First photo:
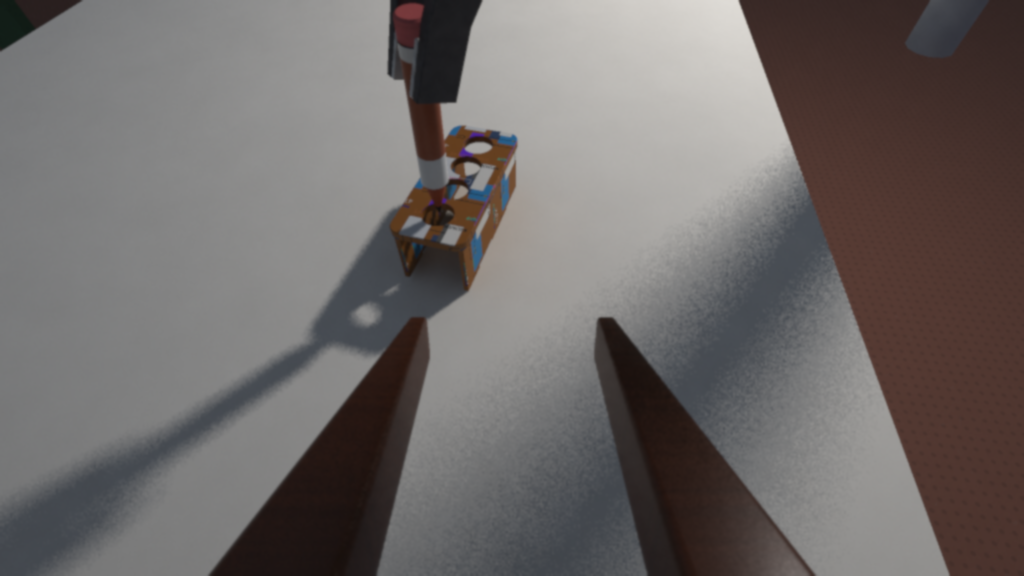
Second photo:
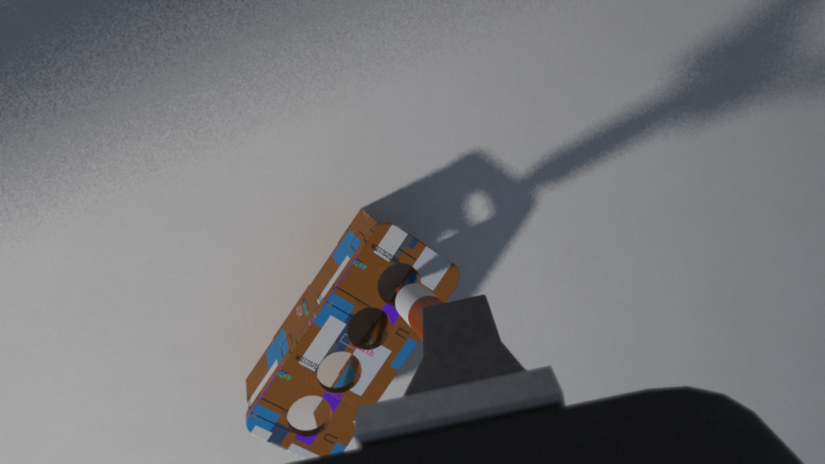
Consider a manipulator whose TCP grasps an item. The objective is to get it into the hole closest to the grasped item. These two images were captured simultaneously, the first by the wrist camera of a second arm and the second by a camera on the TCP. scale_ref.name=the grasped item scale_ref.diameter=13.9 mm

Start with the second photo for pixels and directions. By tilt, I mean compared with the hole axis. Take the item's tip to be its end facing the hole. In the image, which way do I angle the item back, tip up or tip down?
Tip up
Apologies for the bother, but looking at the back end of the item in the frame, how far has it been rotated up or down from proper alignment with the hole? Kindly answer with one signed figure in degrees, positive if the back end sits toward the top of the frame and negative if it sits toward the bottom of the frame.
+4°
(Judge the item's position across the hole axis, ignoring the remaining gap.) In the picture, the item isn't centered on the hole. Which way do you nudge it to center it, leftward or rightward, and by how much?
Rightward, 1 mm
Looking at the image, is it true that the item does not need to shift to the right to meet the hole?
No
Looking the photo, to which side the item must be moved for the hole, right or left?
Right
